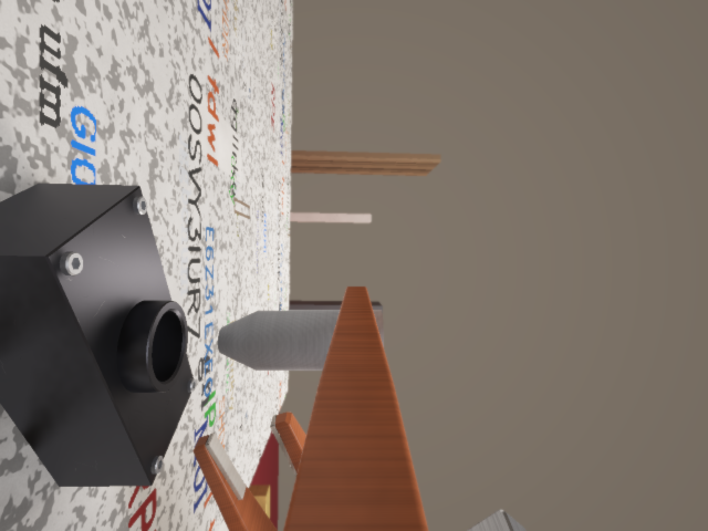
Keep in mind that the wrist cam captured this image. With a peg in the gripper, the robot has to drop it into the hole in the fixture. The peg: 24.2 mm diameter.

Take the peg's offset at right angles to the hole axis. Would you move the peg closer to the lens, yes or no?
Yes
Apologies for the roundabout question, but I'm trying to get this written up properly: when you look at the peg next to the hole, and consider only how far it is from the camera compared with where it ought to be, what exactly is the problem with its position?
It's too far from the camera
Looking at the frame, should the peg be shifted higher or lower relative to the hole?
Lower
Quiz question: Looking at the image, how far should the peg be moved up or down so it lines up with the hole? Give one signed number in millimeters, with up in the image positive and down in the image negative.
-2.3 mm
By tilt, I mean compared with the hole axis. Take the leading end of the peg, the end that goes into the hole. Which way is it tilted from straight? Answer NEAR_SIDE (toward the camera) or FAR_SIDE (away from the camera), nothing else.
FAR_SIDE
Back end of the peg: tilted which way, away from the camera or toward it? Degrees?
Toward the camera, 3°
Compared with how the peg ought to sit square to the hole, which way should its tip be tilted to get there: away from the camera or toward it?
Toward it
